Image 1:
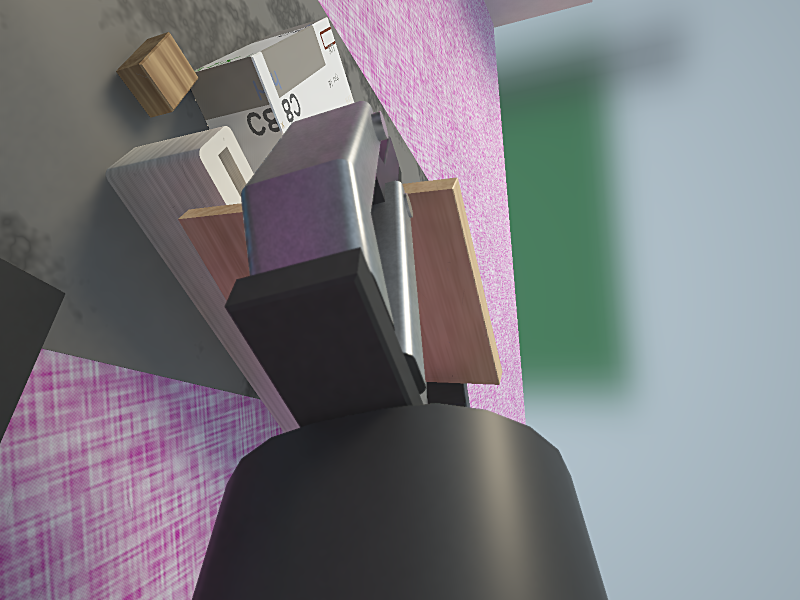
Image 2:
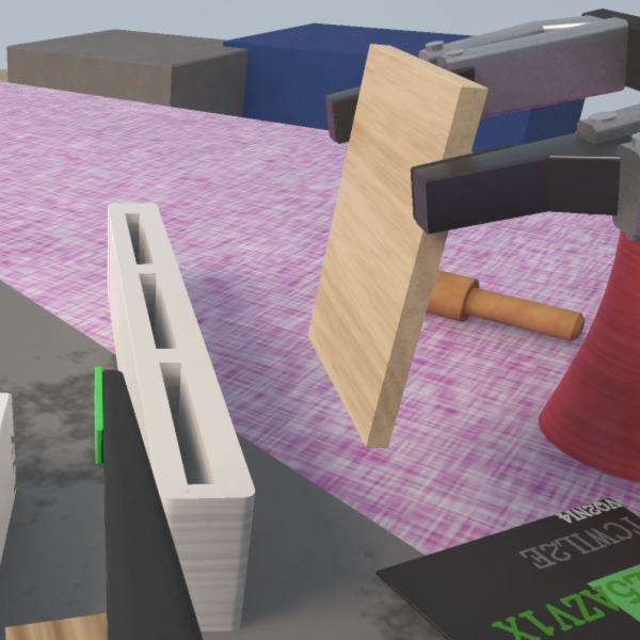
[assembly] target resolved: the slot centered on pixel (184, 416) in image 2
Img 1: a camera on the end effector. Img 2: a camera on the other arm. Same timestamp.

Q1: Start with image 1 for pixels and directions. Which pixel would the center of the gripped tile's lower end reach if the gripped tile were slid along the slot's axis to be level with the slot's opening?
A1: (212, 302)
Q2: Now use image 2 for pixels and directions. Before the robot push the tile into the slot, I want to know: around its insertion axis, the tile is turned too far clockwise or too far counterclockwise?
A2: Too far clockwise
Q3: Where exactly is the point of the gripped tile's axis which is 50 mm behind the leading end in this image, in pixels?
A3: (389, 192)
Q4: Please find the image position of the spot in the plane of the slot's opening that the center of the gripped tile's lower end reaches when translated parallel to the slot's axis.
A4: (338, 412)
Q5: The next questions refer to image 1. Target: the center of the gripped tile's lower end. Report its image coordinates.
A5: (233, 300)
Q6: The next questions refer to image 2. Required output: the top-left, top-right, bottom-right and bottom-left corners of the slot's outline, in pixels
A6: (159, 362), (181, 362), (215, 484), (187, 484)
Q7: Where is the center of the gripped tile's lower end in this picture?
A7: (343, 386)
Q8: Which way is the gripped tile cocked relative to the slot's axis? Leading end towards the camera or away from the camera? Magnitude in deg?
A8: Towards, 2 deg
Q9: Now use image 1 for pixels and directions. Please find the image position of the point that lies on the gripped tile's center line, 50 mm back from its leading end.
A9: (379, 296)
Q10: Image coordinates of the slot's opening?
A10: (264, 228)
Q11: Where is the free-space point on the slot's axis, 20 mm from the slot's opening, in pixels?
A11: (311, 221)
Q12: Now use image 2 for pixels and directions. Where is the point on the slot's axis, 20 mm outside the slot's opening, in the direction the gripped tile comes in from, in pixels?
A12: (188, 346)
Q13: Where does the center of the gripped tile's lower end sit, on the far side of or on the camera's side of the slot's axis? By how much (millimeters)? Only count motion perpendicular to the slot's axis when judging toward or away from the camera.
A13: Far side, 10.4 mm
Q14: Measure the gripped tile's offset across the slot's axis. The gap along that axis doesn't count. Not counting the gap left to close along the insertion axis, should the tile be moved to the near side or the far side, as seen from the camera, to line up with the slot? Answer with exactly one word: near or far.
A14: near
